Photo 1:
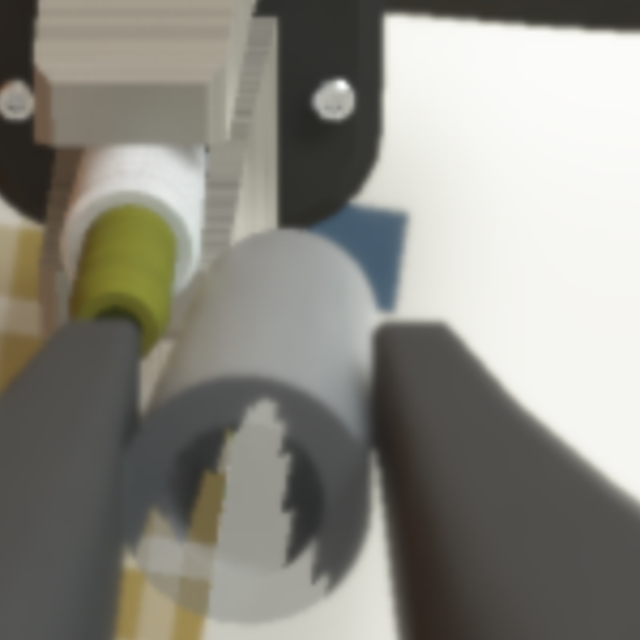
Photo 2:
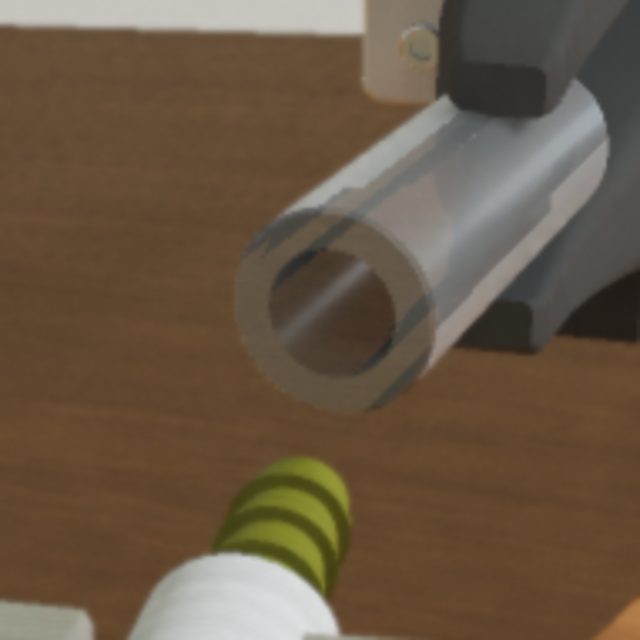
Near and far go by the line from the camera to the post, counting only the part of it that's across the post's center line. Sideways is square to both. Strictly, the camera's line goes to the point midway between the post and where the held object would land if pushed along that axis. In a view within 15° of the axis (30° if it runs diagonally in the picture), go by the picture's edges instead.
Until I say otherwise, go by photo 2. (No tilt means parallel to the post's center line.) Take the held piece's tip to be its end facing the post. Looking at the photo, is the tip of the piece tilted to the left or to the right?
To the left.

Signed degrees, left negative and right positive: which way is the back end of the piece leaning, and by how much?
+10°

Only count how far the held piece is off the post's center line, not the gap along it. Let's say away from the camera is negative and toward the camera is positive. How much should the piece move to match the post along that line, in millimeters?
-11 mm

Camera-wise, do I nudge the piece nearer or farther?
farther
